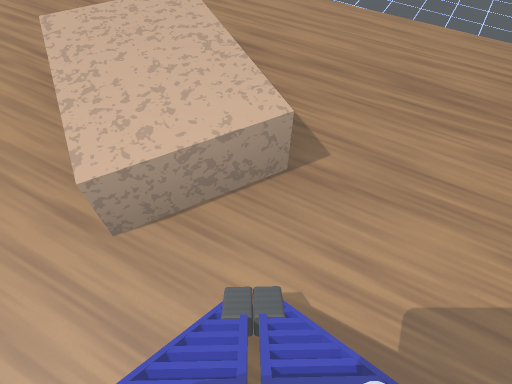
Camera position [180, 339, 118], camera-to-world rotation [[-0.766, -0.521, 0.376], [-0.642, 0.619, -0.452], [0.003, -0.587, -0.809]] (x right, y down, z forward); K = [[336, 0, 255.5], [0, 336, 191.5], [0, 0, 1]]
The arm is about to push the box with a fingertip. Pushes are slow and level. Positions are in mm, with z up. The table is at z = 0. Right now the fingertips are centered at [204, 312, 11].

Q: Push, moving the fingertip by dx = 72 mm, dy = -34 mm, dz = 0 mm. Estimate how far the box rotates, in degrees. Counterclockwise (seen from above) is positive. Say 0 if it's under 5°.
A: 0

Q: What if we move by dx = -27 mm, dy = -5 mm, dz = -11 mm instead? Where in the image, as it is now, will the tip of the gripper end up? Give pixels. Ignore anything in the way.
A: [326, 347]

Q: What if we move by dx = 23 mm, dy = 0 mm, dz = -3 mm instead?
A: [204, 257]
